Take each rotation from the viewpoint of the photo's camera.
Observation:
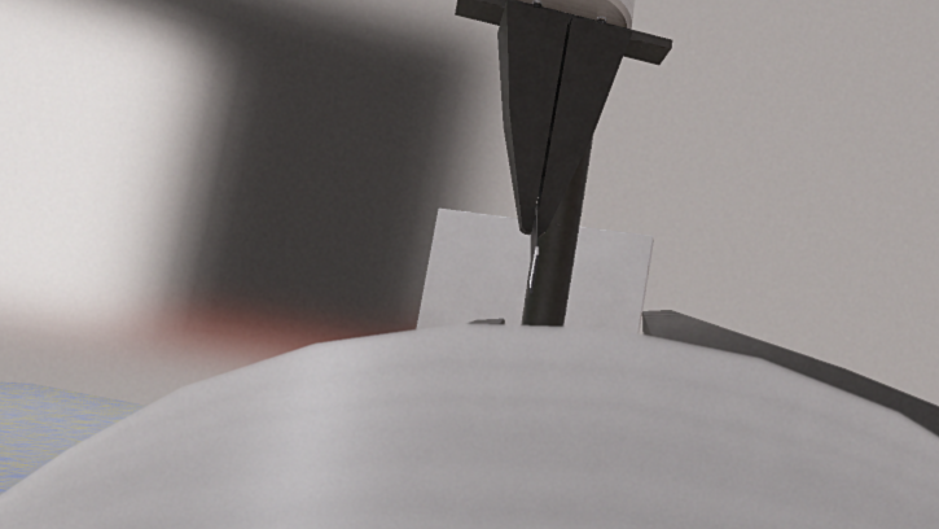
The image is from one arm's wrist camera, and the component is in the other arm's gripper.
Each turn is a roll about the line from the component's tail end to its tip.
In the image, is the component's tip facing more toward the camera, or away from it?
Toward
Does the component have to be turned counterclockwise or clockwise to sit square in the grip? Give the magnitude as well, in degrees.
Clockwise, 5.5°
